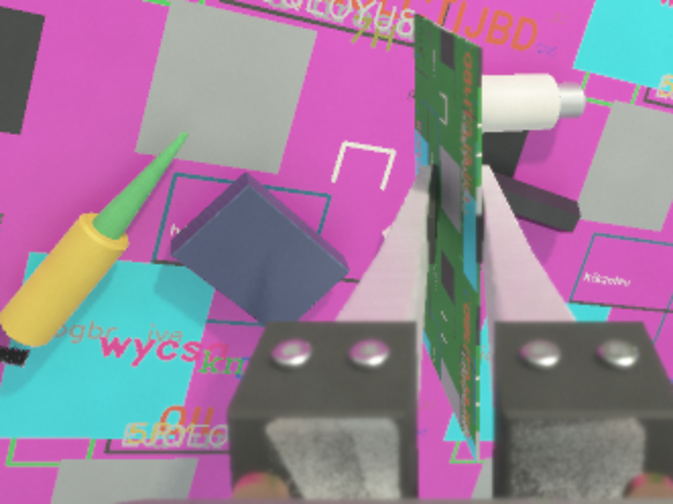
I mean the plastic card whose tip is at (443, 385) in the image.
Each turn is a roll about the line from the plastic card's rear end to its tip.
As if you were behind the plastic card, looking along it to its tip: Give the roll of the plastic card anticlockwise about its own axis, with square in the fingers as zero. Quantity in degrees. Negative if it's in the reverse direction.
16
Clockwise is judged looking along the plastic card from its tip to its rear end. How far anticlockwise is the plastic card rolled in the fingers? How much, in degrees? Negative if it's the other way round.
-16
